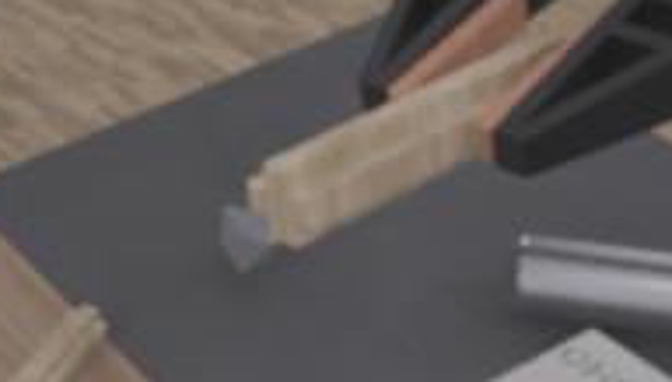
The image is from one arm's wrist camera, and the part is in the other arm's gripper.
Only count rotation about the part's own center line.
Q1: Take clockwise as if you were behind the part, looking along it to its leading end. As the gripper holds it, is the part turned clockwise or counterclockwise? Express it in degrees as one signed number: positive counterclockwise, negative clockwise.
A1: -10
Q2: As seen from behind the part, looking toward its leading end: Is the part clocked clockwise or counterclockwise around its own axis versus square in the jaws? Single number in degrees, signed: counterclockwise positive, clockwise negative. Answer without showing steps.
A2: -10
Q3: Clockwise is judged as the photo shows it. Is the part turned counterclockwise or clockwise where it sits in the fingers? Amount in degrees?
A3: 10 degrees counterclockwise
